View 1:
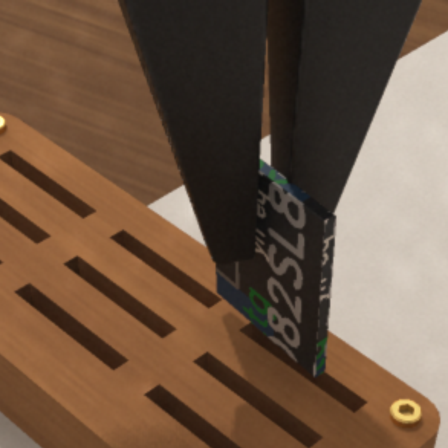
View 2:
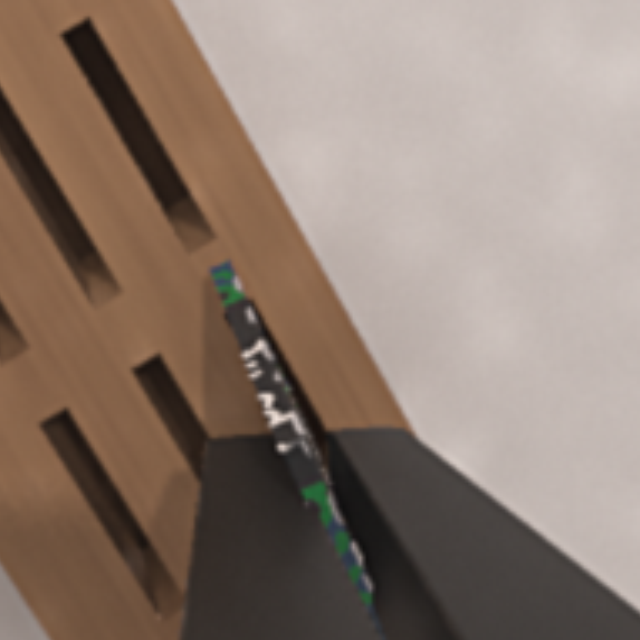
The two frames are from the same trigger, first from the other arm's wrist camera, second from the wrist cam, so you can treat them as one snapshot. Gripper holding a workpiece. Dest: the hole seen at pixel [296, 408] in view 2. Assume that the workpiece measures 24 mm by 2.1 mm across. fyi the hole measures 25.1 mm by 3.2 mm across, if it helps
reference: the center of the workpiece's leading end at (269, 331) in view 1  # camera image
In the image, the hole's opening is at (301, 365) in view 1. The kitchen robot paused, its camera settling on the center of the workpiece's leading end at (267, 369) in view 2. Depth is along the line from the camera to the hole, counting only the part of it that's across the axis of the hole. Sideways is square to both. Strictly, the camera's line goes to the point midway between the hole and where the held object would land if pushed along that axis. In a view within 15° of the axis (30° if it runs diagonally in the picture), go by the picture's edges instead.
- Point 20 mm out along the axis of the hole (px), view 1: (309, 269)
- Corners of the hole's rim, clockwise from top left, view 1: (238, 330), (252, 320), (368, 402), (354, 413)
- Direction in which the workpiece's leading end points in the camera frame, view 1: [-0.02, 0.62, 0.78]
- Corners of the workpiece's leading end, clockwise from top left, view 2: (208, 268), (229, 258), (324, 466), (304, 475)
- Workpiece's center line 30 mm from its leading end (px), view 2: (345, 557)
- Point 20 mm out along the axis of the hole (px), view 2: (358, 516)
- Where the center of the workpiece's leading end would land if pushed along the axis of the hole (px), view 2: (260, 355)
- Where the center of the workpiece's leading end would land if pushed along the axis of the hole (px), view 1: (268, 344)

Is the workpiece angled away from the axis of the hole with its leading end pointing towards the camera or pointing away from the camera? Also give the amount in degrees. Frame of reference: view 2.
Towards, 1°

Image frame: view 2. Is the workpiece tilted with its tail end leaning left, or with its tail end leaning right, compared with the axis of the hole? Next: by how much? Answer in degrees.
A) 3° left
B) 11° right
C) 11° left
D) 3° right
A

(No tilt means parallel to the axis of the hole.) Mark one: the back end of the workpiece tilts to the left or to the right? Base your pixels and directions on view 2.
left

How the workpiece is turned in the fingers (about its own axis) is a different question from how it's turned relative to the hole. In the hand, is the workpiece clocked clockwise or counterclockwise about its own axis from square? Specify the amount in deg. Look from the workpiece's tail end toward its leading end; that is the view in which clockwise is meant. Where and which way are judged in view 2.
Counterclockwise, 23°

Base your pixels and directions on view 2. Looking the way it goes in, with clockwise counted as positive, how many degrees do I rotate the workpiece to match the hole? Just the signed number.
-5

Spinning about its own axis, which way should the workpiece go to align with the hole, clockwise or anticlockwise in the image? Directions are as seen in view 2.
It should go anticlockwise.

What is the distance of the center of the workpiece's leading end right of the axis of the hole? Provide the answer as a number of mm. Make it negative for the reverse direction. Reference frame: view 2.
-1

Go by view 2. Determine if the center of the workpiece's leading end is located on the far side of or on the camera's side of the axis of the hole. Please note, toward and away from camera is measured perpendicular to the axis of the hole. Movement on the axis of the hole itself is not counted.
Camera's side

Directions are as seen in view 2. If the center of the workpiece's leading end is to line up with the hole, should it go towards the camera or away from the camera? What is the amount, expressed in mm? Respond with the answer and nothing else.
Away, 7 mm

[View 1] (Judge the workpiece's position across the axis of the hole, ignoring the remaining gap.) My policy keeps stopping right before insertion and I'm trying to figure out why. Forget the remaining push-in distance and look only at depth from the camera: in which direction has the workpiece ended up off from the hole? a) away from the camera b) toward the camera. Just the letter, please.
a

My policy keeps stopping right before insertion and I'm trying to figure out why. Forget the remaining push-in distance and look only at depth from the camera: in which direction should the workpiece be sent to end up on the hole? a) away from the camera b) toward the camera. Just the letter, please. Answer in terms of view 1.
b
